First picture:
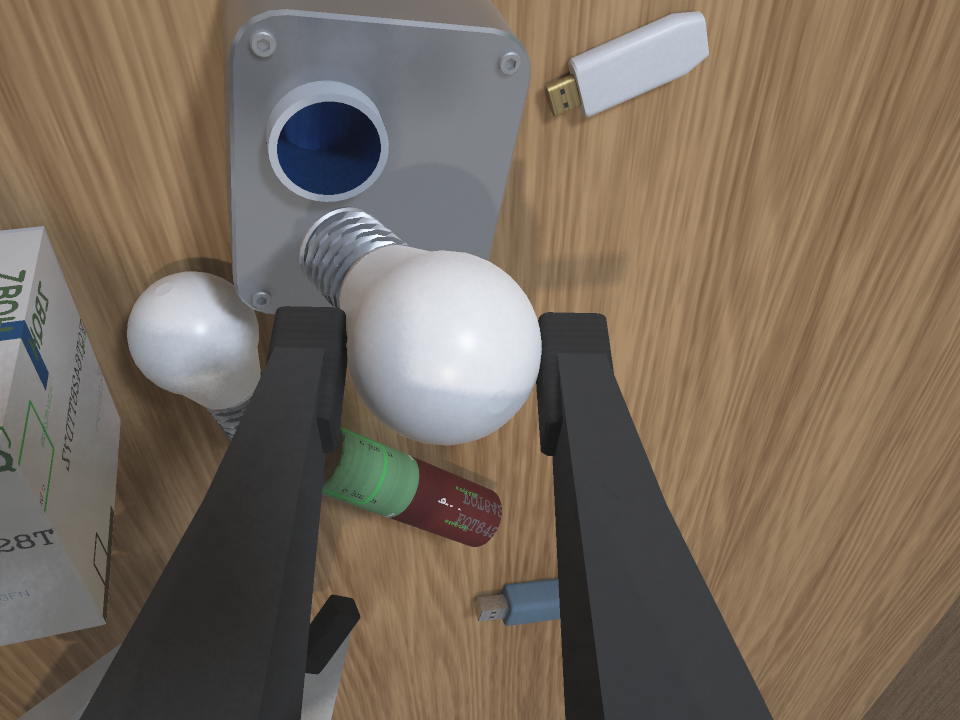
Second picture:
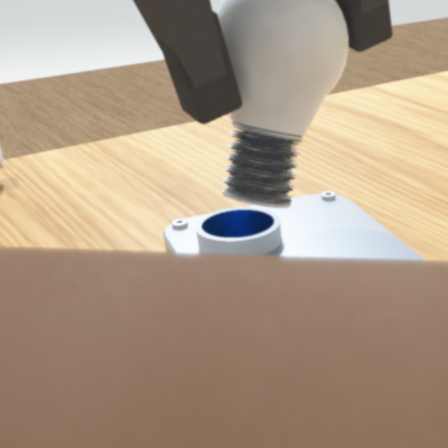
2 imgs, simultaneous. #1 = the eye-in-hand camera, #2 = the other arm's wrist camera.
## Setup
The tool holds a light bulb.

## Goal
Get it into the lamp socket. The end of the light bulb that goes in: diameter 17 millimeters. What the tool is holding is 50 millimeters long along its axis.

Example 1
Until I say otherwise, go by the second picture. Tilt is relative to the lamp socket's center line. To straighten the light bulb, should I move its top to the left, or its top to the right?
Top to the left
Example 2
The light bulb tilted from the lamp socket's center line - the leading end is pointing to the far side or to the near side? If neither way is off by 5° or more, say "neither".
near side
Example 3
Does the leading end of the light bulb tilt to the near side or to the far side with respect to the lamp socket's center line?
near side
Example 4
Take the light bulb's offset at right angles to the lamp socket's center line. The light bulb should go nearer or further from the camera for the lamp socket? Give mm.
Further, 12.8 mm.
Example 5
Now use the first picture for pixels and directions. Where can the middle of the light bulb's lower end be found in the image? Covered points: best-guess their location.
(340, 247)
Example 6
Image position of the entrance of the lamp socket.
(329, 150)
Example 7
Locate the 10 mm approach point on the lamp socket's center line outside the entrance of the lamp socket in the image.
(337, 179)
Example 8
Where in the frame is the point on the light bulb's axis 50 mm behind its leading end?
(498, 399)
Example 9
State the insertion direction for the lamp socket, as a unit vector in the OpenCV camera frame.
[-0.26, -0.67, 0.69]
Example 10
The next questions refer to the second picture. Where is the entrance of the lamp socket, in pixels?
(238, 223)
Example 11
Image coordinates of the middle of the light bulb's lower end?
(256, 200)
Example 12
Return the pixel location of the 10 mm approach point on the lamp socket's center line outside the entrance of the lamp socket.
(233, 185)
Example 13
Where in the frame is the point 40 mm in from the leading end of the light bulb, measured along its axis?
(284, 22)
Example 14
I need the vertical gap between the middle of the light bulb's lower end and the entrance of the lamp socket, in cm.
1.06 cm
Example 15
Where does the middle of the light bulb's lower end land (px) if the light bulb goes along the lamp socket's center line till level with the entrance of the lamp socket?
(260, 241)
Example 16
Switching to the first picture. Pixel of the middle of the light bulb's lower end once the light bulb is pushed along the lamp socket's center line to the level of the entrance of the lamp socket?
(332, 215)
